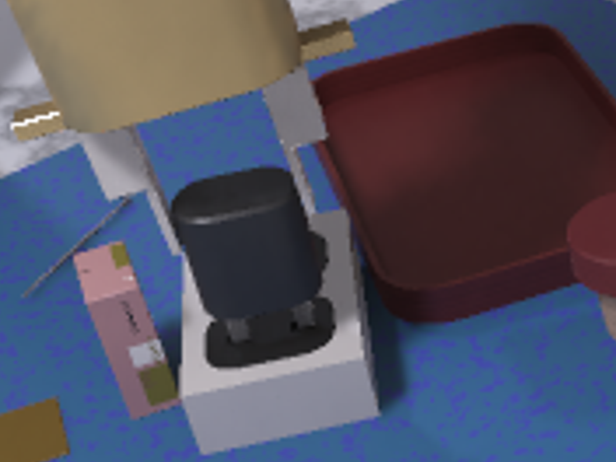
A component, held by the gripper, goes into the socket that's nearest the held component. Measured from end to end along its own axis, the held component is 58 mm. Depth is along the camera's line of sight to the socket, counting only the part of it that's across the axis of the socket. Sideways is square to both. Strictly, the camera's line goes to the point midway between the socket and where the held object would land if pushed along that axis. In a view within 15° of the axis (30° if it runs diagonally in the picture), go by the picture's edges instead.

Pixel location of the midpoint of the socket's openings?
(270, 331)
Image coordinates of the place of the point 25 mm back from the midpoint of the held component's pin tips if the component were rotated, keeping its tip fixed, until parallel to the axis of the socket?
(256, 270)
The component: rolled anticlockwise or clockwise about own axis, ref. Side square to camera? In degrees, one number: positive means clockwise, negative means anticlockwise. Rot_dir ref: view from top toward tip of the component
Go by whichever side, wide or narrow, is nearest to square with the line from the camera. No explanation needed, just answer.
4.7
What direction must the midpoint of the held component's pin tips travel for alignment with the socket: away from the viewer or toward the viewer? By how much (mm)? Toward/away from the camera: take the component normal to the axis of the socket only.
away, 2.9 mm
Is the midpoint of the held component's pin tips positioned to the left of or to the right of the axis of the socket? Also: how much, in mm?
right, 1.5 mm
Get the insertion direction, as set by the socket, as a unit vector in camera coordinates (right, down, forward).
[0.10, 0.79, 0.61]
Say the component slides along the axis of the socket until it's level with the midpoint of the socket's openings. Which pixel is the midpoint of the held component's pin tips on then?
(275, 334)
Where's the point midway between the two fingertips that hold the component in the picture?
(244, 225)
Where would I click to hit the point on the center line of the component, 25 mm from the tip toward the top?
(257, 273)
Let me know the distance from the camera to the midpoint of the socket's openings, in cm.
57.2 cm
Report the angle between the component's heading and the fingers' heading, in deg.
6.8 degrees
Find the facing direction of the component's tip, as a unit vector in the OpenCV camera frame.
[0.06, 0.76, 0.65]
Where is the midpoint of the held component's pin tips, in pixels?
(274, 330)
